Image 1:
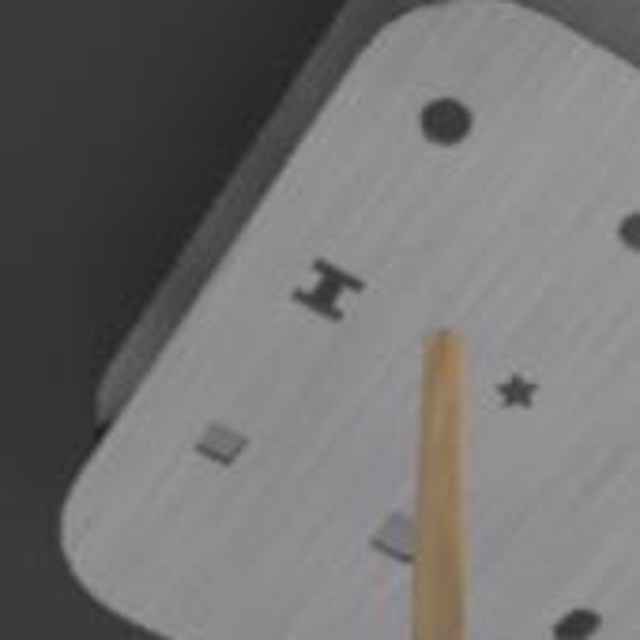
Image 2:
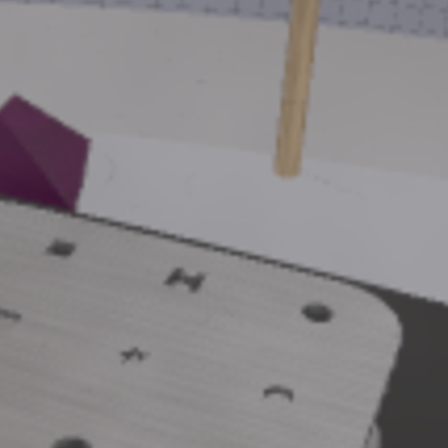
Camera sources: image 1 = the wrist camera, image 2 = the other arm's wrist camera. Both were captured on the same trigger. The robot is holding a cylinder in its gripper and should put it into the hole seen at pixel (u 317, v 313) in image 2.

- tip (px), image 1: [443, 345]
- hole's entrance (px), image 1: [445, 122]
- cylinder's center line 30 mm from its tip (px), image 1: [439, 553]
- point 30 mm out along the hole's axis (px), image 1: [442, 269]
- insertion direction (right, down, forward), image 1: [0.08, -0.43, 0.90]
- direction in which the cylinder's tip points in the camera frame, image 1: [0.08, -0.43, 0.90]
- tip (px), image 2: [286, 171]
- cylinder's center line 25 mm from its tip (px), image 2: [303, 26]
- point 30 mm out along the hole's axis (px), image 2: [340, 163]
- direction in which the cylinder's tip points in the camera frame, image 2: [-0.06, 0.76, 0.64]
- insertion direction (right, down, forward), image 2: [-0.06, 0.76, 0.64]
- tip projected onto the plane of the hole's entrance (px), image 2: [268, 317]
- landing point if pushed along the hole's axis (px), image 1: [446, 197]
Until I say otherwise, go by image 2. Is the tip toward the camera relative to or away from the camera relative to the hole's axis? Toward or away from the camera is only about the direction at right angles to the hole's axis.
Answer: toward
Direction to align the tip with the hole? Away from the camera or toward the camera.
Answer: away
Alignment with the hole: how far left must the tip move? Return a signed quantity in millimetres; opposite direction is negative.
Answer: -8.4
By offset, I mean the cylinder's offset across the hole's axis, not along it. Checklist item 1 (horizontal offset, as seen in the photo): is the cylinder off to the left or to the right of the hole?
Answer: Left
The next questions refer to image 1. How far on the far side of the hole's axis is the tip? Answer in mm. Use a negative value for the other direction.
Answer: 9.0
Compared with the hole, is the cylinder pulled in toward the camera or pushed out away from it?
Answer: Pushed out
